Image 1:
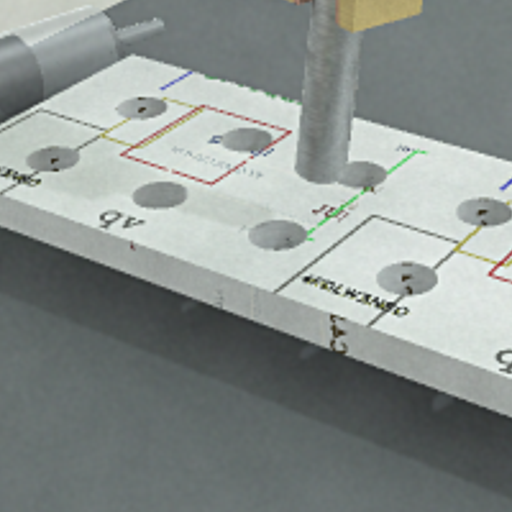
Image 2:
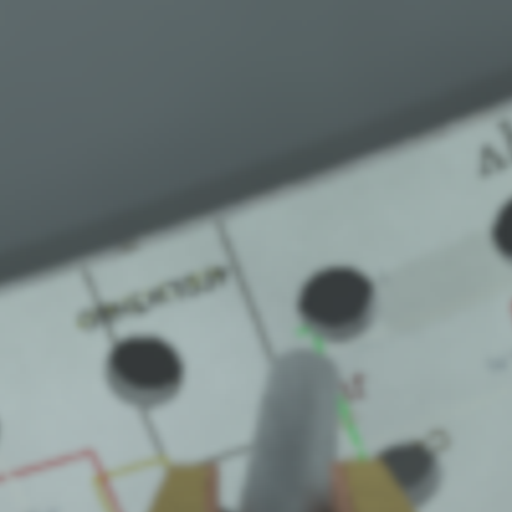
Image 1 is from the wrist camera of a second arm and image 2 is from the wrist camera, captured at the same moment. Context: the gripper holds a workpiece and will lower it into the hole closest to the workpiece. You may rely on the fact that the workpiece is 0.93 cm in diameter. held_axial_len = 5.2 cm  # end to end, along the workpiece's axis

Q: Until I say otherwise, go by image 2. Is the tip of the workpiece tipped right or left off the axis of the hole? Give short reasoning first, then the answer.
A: Tip at [303, 380]
30 mm back along its center line: [287, 496]
If it were straight, that would be at [319, 479]
The difference has a component of 34.6 px left
At about 10.11 px/mm, that's 34.6 / 10.11 = 3.4 mm
Its back end leans asin(3.4 / 30) = 7° that way, so its tip points right
Answer: right
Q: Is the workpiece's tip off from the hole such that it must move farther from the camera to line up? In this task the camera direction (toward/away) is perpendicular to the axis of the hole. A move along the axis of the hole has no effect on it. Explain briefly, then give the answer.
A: Image 2: tip at [303, 380], hole at [338, 304]
Image 1: tip at [320, 172], hole at [277, 234]
Let g be the gap along the axis, d the offset away from image 2's camera, and s the offset to the right in image 2
s ≈ -6.5 mm
In image 2 it looks 8.0 mm out along the axis: 0.29 g + 0.96 d + 0.07 s = 8.0
In image 1 it looks 11.0 mm out along the axis: 0.86 g + 0.36 d + 0.36 s = 11.0
Solving: g = 13.5 mm, d = 4.7 mm
Answer: no
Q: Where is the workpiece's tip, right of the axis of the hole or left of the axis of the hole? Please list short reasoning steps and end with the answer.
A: Tip at [303, 380], hole at [338, 304]
Gap along the axis ≈ 13.4 mm
Pushed straight in, it lands at [298, 347]
Its miss has a component of 48.2 px left
Scale that way ≈ 7.46 px/mm
Offset = 48.2 / 7.46 = 6.5 mm
Answer: left
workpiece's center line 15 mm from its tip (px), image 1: [328, 98]
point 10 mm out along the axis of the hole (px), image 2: [344, 326]
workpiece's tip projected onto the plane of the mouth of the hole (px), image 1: [321, 236]
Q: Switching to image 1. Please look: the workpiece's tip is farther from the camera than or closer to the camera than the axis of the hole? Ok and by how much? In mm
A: 1.0 mm closer
